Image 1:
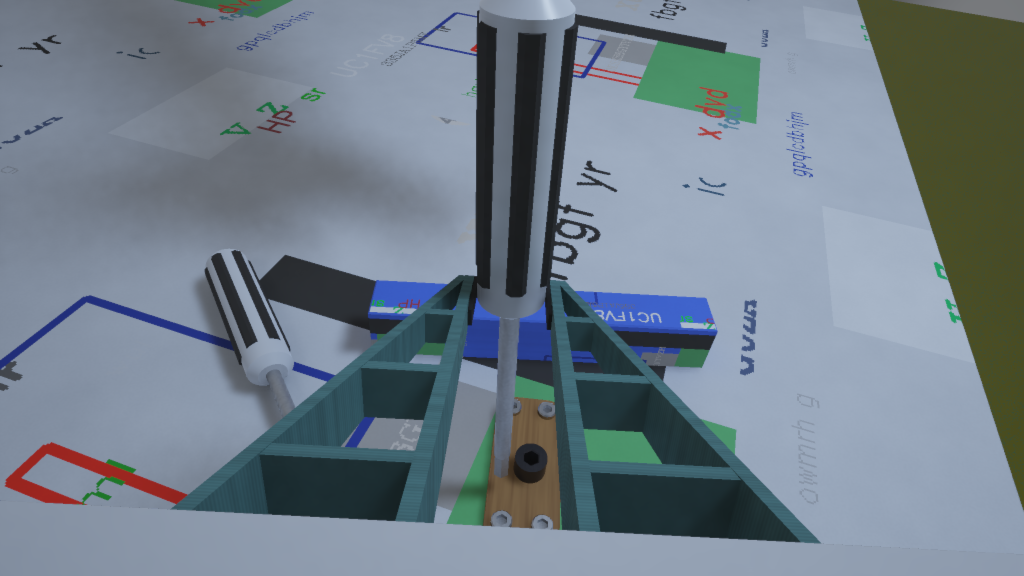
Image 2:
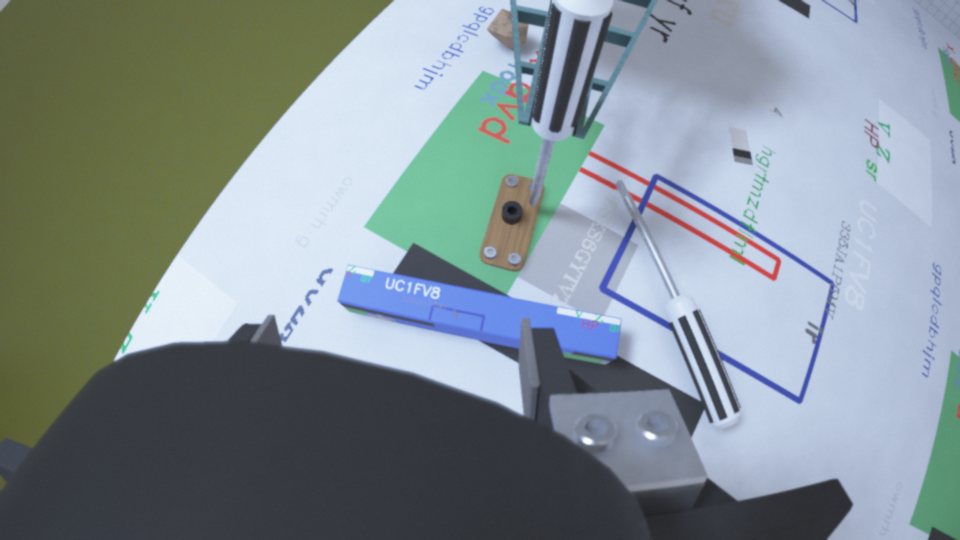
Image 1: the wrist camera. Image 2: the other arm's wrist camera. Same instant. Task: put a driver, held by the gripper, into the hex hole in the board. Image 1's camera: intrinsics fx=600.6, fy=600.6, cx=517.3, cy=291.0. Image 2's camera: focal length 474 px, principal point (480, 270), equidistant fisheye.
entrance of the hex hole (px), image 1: (531, 457)
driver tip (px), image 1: (501, 471)
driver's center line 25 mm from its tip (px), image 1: (503, 421)
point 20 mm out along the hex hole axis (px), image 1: (537, 421)
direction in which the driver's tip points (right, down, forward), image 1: [-0.05, 0.76, 0.64]
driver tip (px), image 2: (533, 201)
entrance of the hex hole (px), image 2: (512, 209)
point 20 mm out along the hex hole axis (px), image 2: (514, 191)
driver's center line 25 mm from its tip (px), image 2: (538, 179)
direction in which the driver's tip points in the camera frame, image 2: [0.00, 0.28, 0.96]
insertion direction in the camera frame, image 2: [0.02, 0.33, 0.95]
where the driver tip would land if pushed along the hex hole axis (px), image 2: (532, 202)
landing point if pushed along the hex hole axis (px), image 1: (500, 473)

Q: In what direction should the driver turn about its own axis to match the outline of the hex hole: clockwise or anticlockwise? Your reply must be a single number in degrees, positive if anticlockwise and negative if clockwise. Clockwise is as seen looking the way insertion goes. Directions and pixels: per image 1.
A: -2.2

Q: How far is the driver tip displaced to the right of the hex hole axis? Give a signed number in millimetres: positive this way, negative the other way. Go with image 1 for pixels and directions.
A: -9

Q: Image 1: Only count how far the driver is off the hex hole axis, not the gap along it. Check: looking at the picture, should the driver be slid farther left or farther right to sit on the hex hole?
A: Farther right

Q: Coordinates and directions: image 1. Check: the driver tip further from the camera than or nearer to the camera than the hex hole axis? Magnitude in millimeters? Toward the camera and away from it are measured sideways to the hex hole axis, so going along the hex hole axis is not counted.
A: nearer, 7 mm

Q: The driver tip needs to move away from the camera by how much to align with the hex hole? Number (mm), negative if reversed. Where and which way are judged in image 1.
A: 7

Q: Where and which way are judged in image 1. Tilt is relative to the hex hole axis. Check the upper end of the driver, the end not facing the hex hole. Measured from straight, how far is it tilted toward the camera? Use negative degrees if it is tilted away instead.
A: -2.5°

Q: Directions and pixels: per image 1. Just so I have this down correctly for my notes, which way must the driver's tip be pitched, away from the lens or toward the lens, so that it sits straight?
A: Away

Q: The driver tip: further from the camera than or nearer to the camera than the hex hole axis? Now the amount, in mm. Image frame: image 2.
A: further, 6 mm

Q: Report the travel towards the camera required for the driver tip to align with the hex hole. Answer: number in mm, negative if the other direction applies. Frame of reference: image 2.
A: 6

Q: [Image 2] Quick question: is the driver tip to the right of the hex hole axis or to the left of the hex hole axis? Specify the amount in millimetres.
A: right, 10 mm
